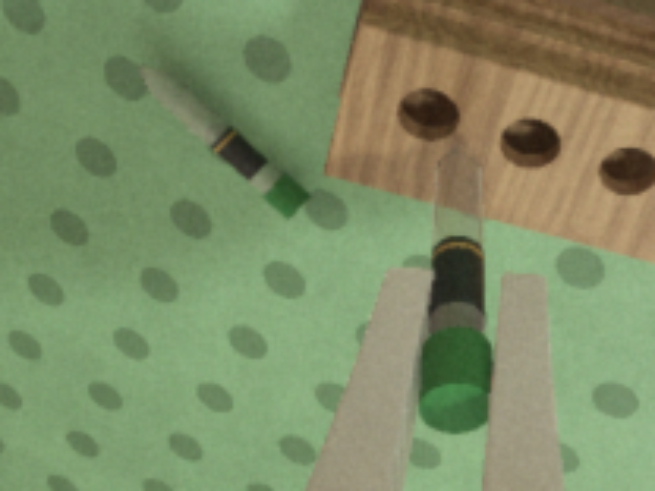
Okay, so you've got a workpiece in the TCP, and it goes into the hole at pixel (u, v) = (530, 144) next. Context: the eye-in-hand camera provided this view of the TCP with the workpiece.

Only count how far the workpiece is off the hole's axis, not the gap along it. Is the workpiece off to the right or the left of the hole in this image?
The left

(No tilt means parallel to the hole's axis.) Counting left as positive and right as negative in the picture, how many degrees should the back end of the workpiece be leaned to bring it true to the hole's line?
6°

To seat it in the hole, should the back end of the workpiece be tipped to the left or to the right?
left
